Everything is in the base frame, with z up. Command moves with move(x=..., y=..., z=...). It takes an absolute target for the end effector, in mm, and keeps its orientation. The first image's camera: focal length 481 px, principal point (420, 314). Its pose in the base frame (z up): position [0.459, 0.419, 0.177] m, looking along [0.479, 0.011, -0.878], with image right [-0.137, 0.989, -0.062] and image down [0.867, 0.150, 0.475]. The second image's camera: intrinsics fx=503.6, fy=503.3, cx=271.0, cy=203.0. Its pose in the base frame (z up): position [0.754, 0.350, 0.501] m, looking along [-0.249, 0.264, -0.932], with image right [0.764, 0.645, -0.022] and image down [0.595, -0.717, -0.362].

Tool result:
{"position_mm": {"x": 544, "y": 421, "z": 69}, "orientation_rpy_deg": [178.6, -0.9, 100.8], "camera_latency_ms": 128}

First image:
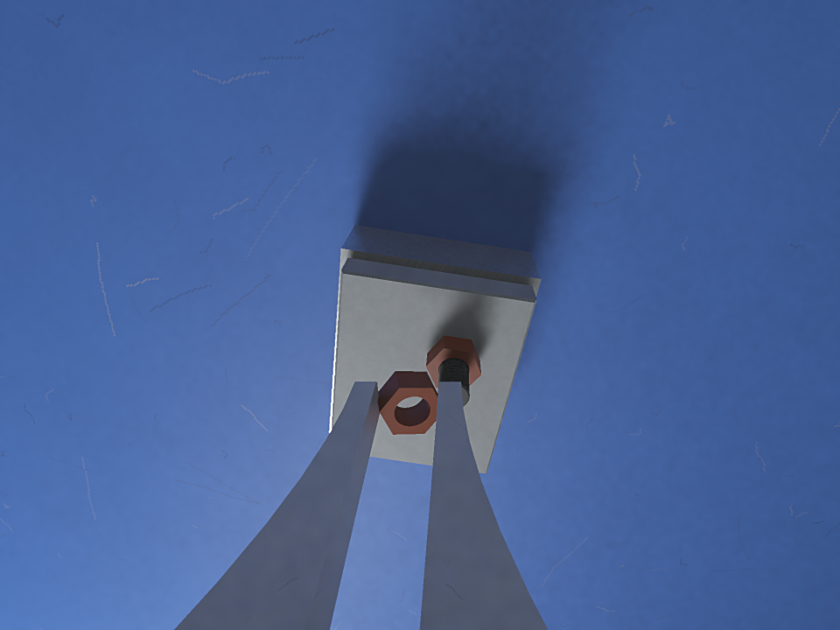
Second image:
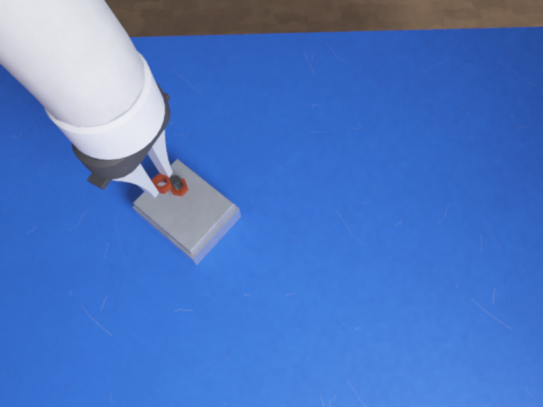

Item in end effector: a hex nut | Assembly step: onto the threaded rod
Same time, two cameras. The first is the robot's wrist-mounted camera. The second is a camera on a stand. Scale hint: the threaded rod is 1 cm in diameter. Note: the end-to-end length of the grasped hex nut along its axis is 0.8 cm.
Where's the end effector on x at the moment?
544
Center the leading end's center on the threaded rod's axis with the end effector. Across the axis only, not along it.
move(x=546, y=435, z=69)
